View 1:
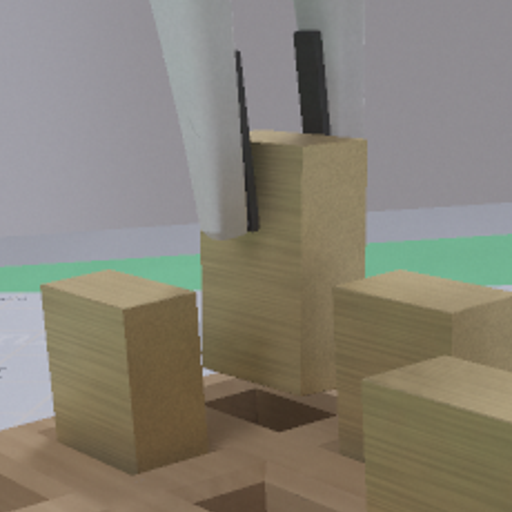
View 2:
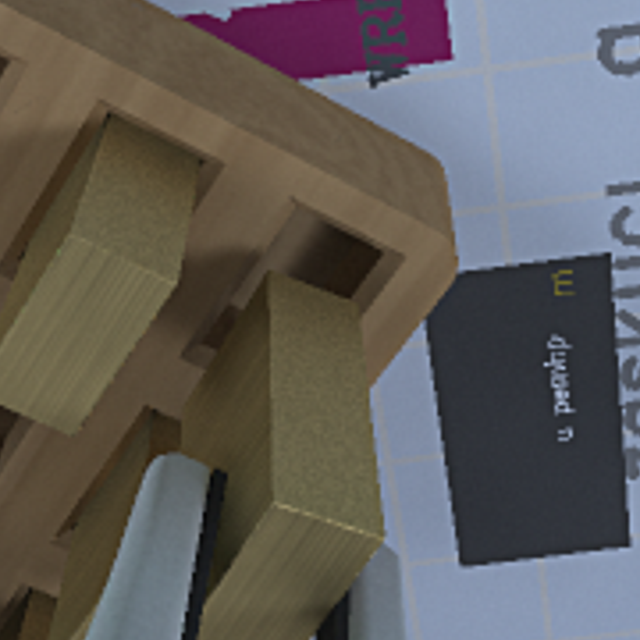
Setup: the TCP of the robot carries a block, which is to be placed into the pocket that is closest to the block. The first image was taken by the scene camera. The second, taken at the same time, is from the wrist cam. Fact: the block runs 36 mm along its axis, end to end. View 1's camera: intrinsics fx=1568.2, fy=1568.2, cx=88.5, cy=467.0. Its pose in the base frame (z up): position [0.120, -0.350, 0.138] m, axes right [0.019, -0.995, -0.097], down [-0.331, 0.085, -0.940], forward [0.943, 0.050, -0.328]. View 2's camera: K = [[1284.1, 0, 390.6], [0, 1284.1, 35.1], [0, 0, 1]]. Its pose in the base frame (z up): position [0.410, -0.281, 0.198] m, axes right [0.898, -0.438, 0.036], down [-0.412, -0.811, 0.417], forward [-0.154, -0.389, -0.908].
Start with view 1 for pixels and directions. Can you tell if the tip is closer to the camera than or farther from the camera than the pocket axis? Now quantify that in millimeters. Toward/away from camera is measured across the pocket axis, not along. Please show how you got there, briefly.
View 1: tip at (280, 375), pocket at (267, 400)
View 2: tip at (269, 355), pocket at (290, 307)
Let g be the gap along the axis, d the offset away from view 1's camera, and s the offset to the right in view 1
s ≈ 2.2 mm
In view 1 it looks 3.7 mm out along the axis: 0.96 g + 0.3 d = 3.7
In view 2 it looks -2.3 mm across the axis (right is positive): 0.9 d + 0.44 s = -2.3
Solving: g = 5.0 mm, d = -3.6 mm
Answer: 3.6 mm closer
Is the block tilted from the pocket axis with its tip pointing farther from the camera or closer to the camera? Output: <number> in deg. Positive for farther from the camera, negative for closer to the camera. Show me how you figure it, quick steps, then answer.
If it were straight, the block would be seen about 74° from end-on
It's seen about 76° from end-on
Its back end leans 76 - 74 = 2° farther from the camera, so its tip points closer to the camera
Answer: -2
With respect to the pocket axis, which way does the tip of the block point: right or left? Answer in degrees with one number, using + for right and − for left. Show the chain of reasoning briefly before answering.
Tip at (280, 375)
30 mm back along its center line: (281, 180)
If it were straight, that would be at (269, 182)
The difference has a component of 12.2 px right
At about 6.75 px/mm, that's 12.2 / 6.75 = 1.8 mm
Its back end leans asin(1.8 / 30) = 3° that way, so its tip points left
Answer: -3
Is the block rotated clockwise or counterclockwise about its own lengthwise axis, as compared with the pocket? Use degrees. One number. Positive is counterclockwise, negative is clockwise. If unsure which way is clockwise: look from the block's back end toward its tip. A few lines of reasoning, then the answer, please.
Across its tip, its midline runs from (249, 382) to (310, 369)
Matched to the pocket, that would run from (248, 381) to (312, 369)
So it's rolled about 3° counterclockwise
Answer: 3
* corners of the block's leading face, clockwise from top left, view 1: (202, 368), (262, 356), (363, 383), (300, 397)
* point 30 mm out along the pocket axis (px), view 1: (256, 212)
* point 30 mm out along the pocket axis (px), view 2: (281, 480)
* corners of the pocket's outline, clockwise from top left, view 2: (295, 215), (385, 260), (286, 394), (199, 353)
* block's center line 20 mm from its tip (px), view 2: (271, 476)
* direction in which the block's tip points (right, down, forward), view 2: [-0.10, -0.45, 0.89]
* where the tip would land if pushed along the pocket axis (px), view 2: (271, 330)
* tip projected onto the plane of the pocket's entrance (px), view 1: (282, 406)
